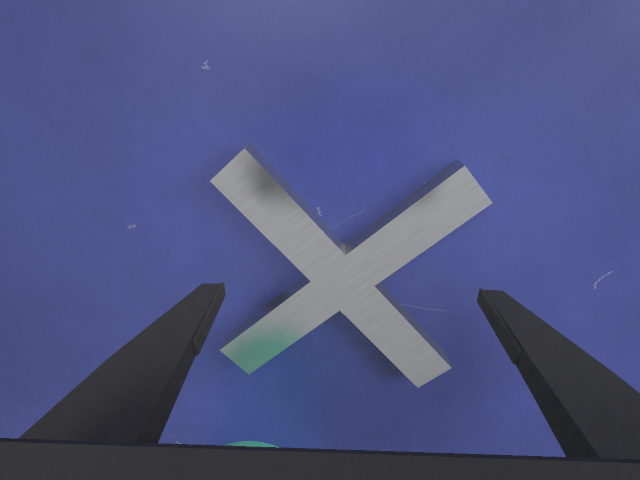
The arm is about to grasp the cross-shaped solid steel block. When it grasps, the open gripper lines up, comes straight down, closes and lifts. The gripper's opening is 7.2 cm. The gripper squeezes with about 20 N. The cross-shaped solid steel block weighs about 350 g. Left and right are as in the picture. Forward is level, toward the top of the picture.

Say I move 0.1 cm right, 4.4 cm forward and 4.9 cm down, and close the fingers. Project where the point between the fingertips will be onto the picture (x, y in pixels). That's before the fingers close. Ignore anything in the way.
[350, 111]

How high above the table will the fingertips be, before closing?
0.5 cm

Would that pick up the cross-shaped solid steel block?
No.

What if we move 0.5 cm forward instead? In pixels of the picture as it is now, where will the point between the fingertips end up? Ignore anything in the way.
[351, 276]

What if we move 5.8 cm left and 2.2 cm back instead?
[162, 348]
